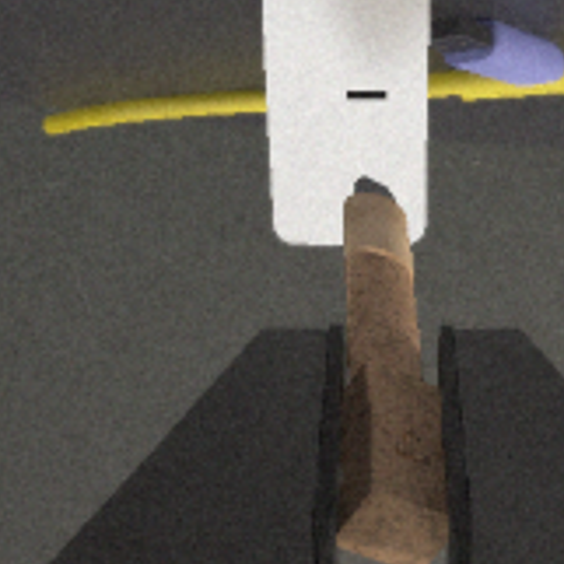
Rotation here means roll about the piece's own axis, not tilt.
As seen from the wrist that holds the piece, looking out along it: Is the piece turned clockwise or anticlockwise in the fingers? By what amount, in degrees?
29.4° clockwise
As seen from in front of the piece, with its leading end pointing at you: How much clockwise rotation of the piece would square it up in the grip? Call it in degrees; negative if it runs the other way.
+29.4
